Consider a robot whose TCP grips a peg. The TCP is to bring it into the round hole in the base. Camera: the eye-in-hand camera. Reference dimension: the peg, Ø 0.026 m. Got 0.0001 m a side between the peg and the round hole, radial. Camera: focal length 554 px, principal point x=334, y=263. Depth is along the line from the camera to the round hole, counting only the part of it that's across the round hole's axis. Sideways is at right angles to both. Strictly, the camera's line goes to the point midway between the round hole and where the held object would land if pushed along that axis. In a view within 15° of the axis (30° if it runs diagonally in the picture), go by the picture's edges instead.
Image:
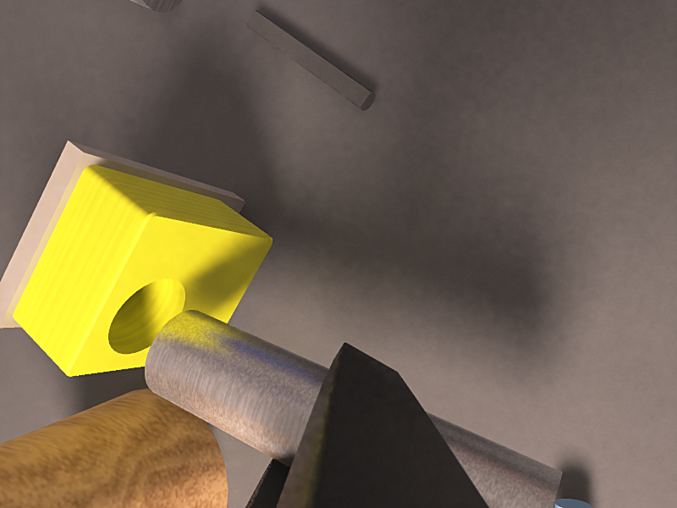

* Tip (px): x=179, y=352
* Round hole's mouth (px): x=148, y=316
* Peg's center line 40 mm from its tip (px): x=294, y=408
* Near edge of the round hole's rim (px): x=128, y=298
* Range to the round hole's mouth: 17.0 cm
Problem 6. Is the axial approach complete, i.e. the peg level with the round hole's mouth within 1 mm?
No
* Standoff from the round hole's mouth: 12.3 mm
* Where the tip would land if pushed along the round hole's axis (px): x=152, y=327
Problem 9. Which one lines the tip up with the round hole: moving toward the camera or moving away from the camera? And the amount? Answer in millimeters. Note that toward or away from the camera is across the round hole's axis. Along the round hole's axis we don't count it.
Toward, 5.5 mm
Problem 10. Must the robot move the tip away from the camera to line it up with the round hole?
No
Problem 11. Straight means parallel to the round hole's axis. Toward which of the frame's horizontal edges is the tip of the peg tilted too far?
Toward the bottom edge
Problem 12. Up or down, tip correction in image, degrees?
Up 13°
